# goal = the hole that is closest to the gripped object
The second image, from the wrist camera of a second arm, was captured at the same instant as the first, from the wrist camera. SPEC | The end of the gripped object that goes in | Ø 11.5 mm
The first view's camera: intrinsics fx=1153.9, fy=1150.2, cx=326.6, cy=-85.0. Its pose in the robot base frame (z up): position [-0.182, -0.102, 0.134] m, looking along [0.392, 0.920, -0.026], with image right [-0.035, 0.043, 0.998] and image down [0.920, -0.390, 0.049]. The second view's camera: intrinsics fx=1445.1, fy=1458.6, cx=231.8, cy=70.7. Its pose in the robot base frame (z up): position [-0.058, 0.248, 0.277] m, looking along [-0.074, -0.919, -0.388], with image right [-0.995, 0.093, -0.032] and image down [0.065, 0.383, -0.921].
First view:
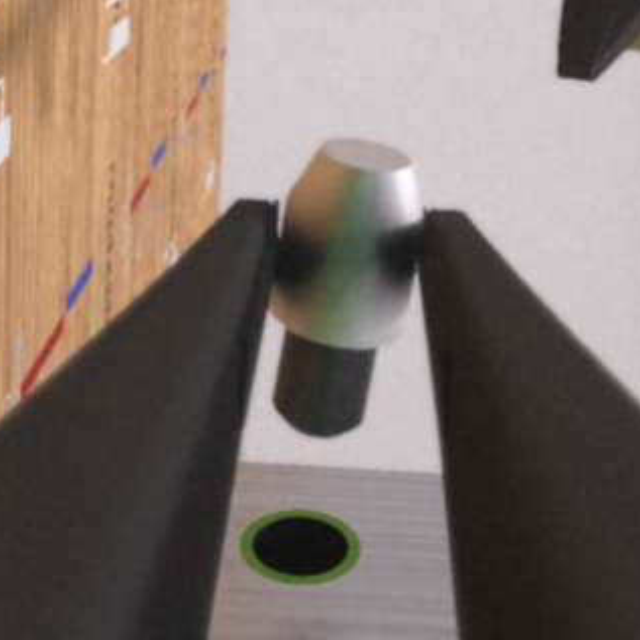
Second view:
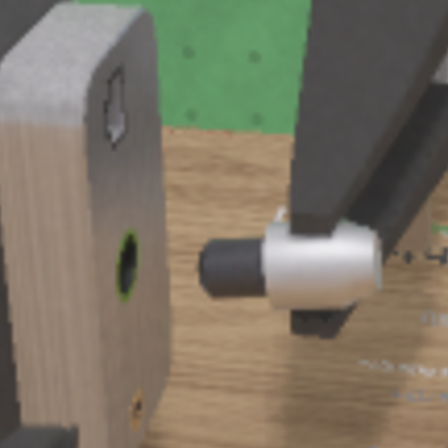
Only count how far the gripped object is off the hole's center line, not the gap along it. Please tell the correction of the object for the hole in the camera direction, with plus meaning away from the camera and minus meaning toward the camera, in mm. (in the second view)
+1.2 mm
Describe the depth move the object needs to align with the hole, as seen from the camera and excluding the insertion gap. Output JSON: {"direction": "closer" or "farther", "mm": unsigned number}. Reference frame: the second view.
{"direction": "farther", "mm": 1.2}
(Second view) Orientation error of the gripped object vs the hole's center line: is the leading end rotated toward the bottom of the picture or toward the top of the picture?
Down
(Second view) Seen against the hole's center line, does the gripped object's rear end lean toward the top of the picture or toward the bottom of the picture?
Up
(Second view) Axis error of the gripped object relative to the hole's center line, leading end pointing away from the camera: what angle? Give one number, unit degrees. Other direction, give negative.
+1.5
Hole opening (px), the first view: [300, 545]
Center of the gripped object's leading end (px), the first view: [315, 419]
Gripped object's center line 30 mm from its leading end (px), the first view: [360, 187]
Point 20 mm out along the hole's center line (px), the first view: [307, 387]
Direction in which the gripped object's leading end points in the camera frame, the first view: [-0.18, 0.98, 0.12]
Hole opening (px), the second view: [127, 265]
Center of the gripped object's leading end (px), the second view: [203, 269]
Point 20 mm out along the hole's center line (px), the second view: [225, 275]
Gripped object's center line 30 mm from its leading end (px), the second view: [355, 262]
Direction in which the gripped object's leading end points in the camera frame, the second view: [-0.97, 0.08, 0.23]
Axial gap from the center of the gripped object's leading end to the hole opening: 0.0158 m
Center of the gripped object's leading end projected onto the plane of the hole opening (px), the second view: [126, 262]
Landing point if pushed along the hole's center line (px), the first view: [309, 542]
